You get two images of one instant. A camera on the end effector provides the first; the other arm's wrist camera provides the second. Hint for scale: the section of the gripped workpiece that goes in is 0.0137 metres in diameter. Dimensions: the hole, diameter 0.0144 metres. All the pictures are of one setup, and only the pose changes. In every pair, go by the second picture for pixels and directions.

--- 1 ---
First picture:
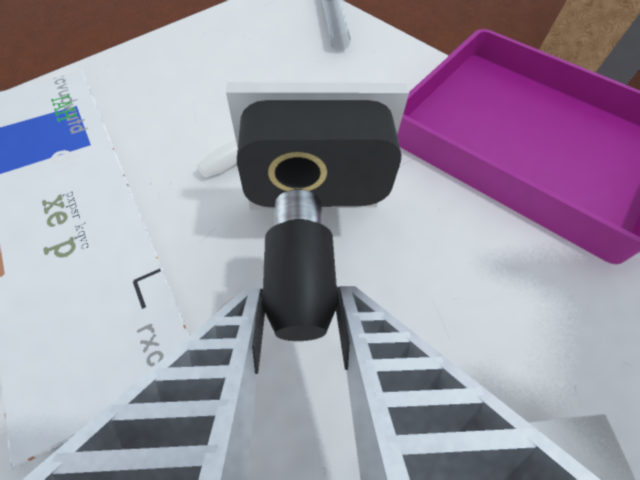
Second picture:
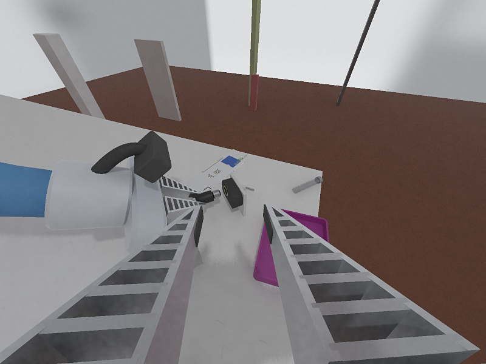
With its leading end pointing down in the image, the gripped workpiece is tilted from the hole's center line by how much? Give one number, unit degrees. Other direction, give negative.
0
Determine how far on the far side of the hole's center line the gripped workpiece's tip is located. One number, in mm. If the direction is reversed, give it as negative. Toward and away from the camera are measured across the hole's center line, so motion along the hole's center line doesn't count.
0.0
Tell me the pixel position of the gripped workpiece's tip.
x=220, y=192
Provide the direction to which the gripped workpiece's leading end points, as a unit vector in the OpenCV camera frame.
[0.90, -0.29, 0.33]

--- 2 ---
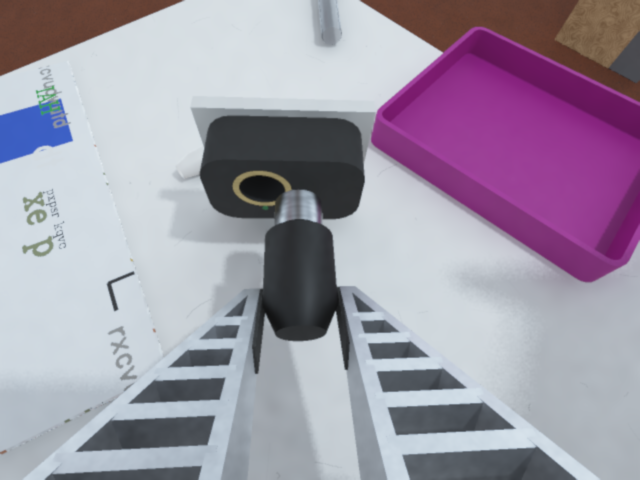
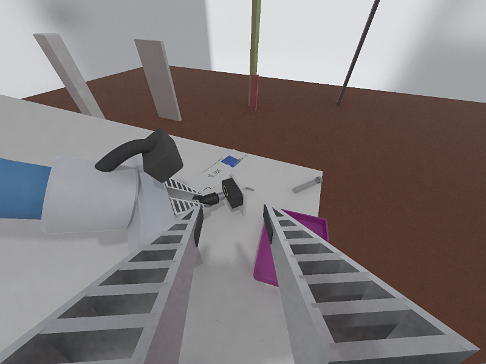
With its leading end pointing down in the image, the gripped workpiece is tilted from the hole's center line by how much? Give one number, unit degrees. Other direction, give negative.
1
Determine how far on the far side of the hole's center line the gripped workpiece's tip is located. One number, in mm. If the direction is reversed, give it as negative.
-10.5
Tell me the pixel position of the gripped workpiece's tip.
x=224, y=195
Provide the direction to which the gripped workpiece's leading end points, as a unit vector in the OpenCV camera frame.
[0.88, -0.27, 0.39]

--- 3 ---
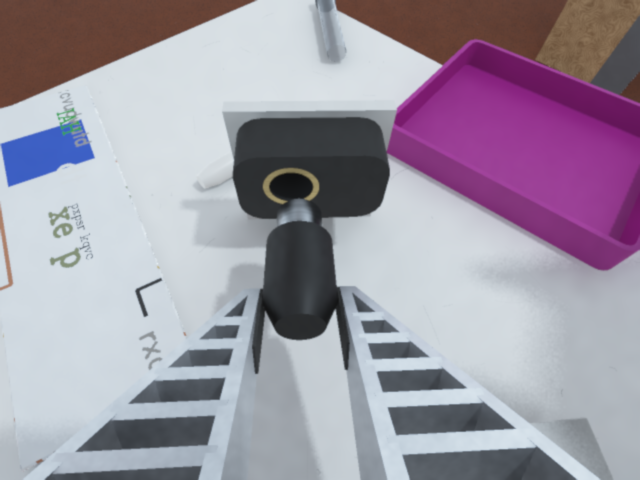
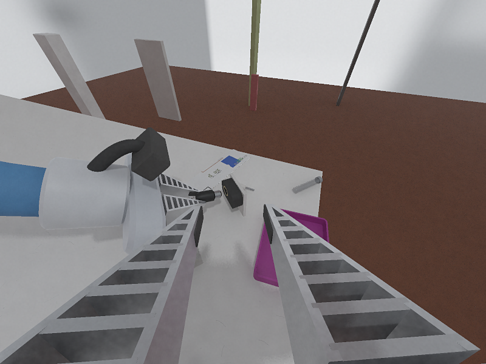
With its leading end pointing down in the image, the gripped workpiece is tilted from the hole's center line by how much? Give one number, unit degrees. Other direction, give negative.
8
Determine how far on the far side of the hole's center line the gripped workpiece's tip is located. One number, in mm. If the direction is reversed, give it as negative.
-1.8
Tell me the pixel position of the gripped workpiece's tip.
x=220, y=193
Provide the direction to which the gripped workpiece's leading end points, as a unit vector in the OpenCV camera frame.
[0.88, -0.15, 0.45]
